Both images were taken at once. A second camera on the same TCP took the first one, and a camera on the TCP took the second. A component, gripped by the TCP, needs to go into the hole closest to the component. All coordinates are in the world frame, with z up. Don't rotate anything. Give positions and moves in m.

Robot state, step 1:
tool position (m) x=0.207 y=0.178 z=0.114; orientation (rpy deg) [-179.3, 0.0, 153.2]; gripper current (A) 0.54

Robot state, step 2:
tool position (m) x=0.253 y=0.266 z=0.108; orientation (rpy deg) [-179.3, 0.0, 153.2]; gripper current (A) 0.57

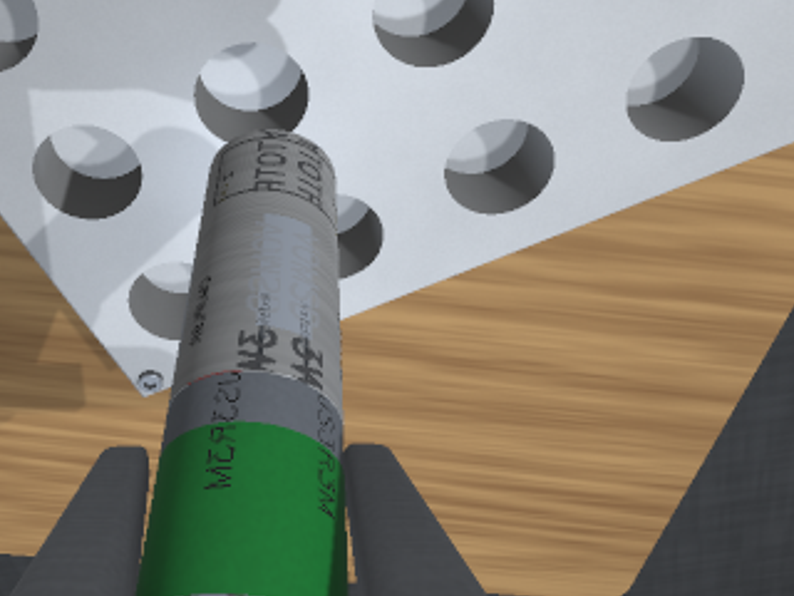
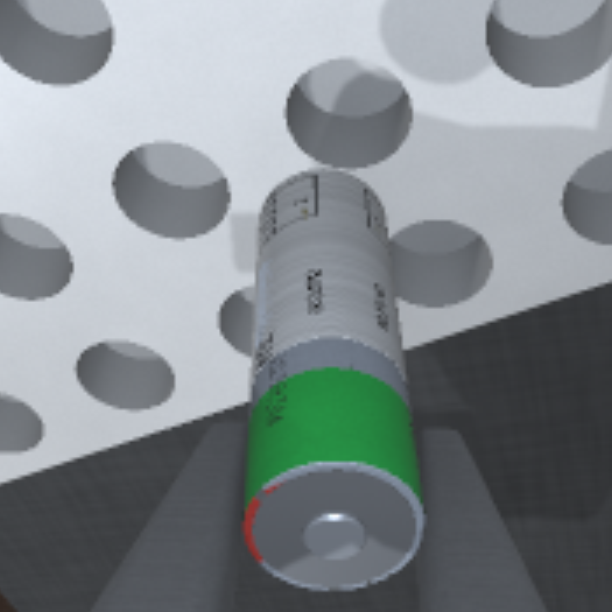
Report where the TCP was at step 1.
x=0.207 y=0.178 z=0.114

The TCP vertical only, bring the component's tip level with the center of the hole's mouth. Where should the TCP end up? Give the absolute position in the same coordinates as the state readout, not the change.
x=0.253 y=0.266 z=0.076
